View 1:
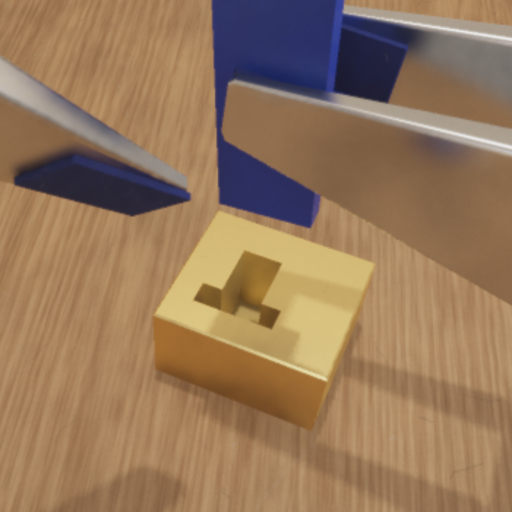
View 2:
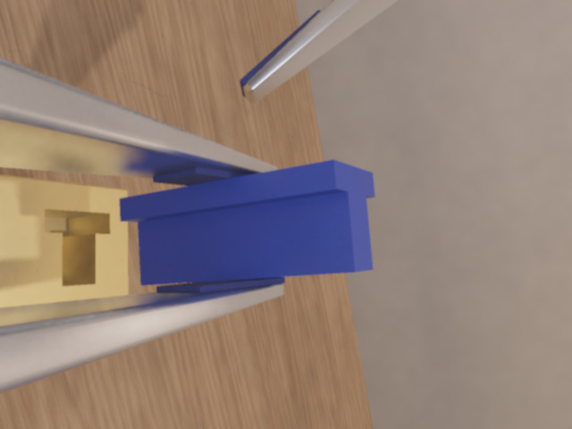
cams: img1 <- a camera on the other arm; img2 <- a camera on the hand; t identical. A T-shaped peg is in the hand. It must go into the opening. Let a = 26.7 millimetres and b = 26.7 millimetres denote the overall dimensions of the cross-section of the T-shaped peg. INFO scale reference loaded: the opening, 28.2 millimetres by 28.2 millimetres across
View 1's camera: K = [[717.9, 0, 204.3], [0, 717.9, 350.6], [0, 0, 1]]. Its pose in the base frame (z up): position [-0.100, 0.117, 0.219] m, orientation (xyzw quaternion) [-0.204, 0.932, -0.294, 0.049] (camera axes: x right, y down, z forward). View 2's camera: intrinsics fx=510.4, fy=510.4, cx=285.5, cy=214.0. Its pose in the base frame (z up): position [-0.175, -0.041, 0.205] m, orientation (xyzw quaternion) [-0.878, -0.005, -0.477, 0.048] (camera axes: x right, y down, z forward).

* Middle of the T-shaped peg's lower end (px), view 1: (280, 184)
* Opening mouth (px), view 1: (248, 284)
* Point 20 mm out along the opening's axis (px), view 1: (252, 243)
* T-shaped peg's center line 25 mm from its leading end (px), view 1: (284, 109)
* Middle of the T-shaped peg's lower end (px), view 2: (153, 242)
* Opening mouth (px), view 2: (79, 248)
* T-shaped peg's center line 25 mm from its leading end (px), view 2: (215, 235)
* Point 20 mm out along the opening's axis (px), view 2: (113, 245)
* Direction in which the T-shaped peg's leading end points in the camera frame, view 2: [-0.87, 0.11, 0.48]
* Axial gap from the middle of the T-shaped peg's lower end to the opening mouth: 46.8 mm
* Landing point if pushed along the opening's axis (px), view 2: (65, 248)
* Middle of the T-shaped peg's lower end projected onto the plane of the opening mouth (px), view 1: (264, 290)

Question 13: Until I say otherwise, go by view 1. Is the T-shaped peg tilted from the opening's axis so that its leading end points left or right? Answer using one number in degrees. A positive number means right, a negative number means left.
+4.0

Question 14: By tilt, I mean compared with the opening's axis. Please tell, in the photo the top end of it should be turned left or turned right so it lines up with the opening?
right

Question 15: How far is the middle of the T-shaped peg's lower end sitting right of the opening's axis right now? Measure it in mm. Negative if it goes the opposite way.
+5.8

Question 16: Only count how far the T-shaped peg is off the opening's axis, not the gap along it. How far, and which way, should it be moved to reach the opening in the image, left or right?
5.8 mm left

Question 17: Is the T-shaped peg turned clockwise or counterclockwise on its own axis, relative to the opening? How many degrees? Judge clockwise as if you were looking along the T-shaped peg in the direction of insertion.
0.9° counterclockwise

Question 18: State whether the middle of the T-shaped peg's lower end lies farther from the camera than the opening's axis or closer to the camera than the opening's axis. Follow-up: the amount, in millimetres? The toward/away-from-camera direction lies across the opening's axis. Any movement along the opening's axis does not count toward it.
1.4 mm closer

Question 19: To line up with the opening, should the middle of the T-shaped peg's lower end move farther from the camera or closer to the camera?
Farther
